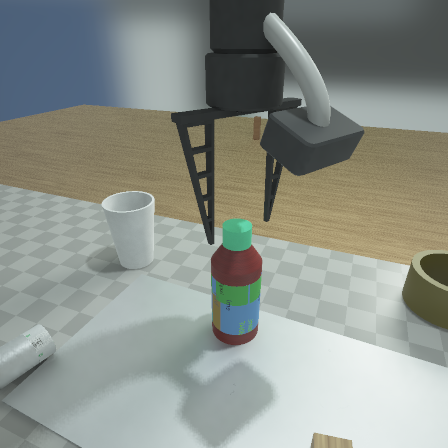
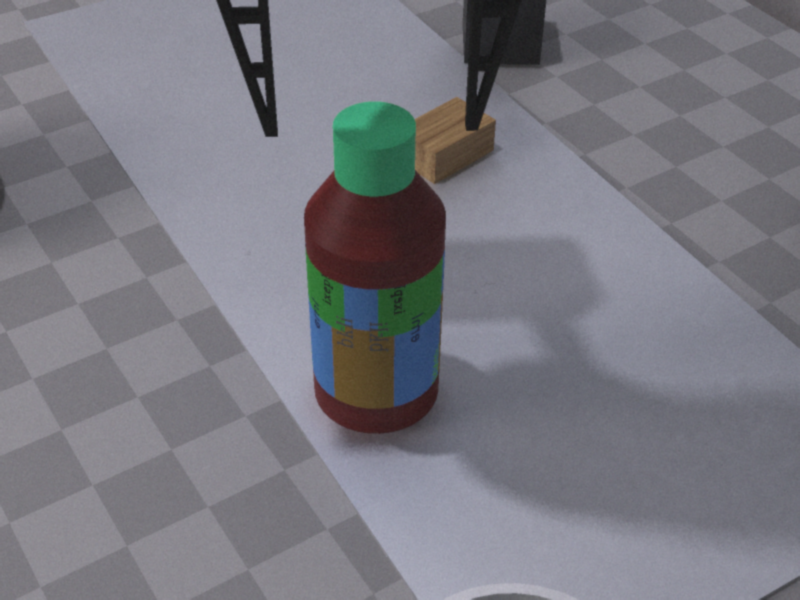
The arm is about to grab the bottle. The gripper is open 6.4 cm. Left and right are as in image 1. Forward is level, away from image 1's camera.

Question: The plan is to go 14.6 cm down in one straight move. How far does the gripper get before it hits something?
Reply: About 10.2 cm
